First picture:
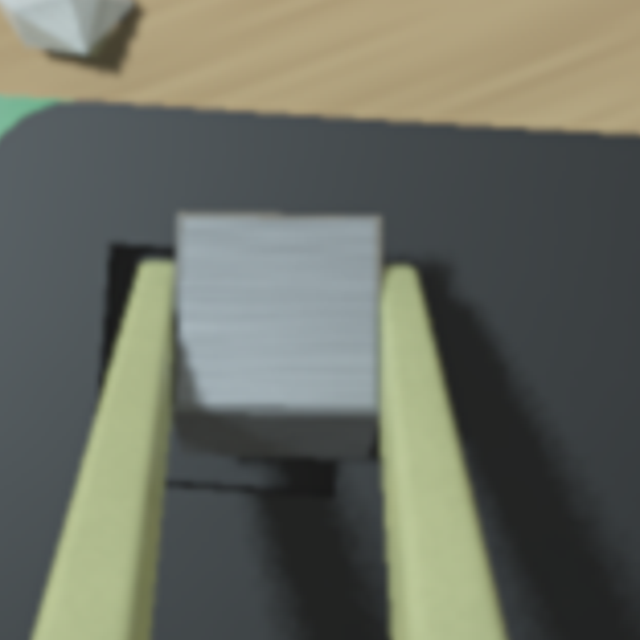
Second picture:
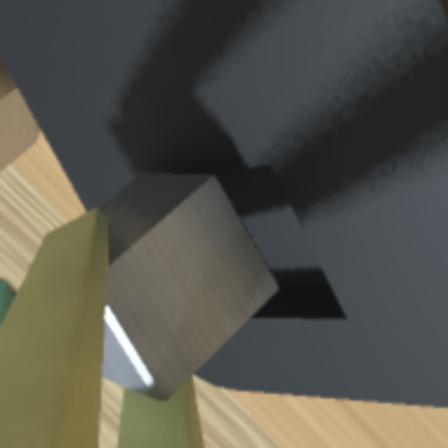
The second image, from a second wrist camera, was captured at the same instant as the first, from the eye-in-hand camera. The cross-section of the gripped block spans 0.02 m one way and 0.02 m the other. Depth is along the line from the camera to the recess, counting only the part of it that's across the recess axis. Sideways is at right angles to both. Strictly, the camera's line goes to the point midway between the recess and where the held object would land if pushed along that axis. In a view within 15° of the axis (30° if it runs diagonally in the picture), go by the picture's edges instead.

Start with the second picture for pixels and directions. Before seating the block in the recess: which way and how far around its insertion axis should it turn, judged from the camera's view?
clockwise 2°
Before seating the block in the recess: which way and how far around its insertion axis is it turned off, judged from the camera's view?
counterclockwise 2°
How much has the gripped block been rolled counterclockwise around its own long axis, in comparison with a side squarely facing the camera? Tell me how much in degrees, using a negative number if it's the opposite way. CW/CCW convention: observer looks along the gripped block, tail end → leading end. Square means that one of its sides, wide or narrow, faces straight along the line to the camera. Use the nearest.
-25
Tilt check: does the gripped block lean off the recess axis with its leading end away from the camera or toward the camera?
toward
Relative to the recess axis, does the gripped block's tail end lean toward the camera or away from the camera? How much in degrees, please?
13 degrees away
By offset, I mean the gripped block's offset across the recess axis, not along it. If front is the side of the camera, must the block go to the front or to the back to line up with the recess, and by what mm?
To the back, 2.8 mm.
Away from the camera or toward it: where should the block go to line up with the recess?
Away from it
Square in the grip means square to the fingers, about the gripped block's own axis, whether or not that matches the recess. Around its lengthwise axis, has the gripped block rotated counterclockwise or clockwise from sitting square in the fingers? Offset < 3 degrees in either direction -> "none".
none
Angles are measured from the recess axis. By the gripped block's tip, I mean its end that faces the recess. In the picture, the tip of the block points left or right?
right
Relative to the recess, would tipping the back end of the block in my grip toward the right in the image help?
Yes
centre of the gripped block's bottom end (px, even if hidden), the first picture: (276, 370)
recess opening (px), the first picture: (221, 370)
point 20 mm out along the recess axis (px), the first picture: (217, 374)
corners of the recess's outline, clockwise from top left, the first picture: (108, 242), (350, 258), (336, 497), (92, 481)
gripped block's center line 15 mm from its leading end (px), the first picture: (277, 336)
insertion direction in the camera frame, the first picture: [-0.02, 0.21, 0.98]
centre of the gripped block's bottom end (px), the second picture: (210, 225)
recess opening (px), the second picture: (238, 247)
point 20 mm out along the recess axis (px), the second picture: (167, 333)
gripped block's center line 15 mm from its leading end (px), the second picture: (140, 288)
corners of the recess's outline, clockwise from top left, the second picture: (138, 181), (270, 164), (347, 319), (211, 317)
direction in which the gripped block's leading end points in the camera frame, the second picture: [0.70, -0.52, 0.49]
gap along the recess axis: 2.6 mm
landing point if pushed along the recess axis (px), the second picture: (219, 215)
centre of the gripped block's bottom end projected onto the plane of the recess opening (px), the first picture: (276, 369)
